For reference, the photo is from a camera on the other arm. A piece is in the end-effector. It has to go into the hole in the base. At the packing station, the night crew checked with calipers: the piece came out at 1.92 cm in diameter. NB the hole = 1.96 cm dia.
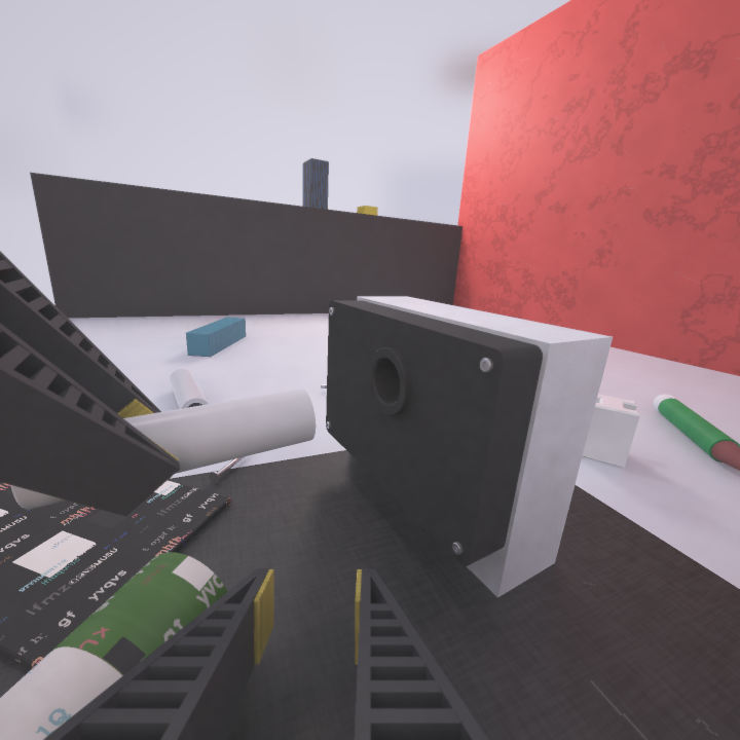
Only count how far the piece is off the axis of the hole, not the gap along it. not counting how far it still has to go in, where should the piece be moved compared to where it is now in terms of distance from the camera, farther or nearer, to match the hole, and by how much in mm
farther, 3 mm

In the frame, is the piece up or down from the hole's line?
It's down from the line in the frame.

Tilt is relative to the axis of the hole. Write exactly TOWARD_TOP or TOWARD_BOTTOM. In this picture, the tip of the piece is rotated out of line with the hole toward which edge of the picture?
TOWARD_TOP

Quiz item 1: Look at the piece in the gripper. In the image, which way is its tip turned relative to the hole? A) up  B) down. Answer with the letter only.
A
